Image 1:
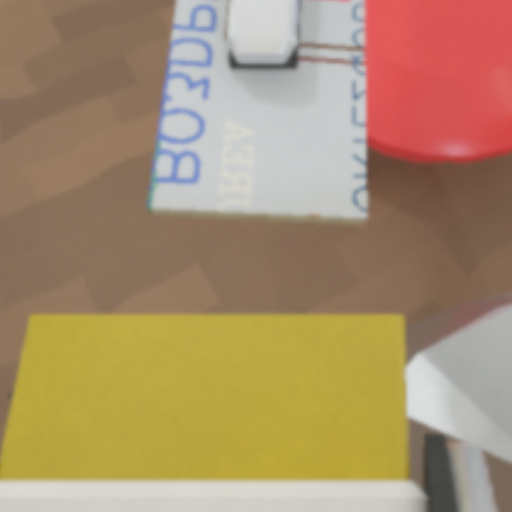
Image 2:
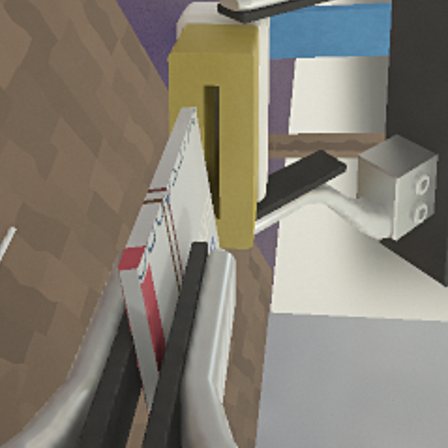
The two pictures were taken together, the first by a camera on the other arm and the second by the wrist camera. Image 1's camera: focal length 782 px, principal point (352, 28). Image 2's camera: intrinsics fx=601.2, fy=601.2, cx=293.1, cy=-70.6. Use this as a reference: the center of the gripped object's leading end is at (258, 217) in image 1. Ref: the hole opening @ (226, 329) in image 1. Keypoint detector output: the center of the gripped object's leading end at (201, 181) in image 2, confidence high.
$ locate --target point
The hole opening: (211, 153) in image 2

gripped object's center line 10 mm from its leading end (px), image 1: (263, 134)
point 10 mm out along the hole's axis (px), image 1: (233, 233)

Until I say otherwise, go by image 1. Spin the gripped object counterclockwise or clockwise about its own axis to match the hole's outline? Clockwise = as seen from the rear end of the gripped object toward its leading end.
clockwise

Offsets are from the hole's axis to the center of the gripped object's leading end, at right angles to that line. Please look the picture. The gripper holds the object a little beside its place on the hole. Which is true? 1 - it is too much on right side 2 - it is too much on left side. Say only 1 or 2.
1

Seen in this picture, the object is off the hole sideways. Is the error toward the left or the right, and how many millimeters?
Toward the right, 2.5 mm

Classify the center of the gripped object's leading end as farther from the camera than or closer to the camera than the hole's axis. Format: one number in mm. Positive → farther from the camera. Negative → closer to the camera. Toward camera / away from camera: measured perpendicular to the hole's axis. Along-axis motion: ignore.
-0.5
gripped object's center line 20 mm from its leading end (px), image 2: (174, 282)
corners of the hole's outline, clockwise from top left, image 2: (203, 85), (219, 85), (219, 218), (204, 218)
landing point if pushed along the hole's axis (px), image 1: (250, 329)
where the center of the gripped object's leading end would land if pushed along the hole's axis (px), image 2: (212, 139)
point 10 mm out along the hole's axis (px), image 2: (202, 189)

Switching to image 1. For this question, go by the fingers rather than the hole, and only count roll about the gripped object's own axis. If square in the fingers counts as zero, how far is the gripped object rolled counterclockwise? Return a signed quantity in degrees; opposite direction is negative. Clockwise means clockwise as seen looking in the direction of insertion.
9
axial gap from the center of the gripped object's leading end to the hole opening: 11.8 mm
